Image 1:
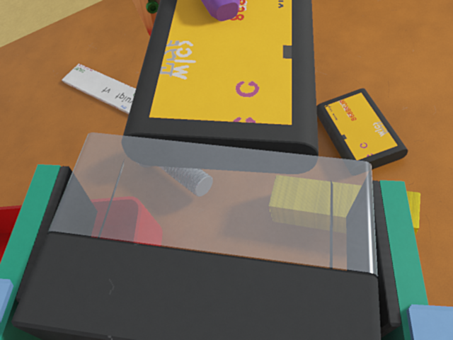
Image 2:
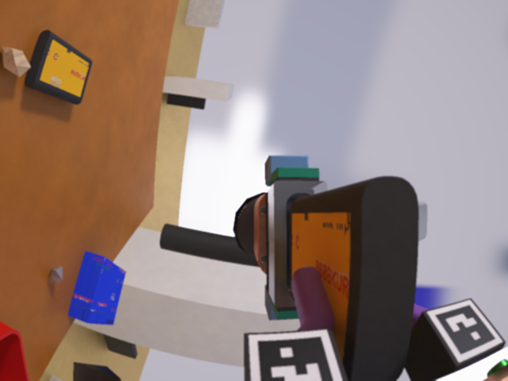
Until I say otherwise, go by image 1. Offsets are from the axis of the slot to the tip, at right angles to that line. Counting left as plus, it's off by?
3 mm

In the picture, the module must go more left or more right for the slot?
More right

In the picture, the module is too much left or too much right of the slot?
Too much left

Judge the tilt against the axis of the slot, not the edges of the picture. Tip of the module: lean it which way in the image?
Left

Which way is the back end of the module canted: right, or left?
It's canted left.
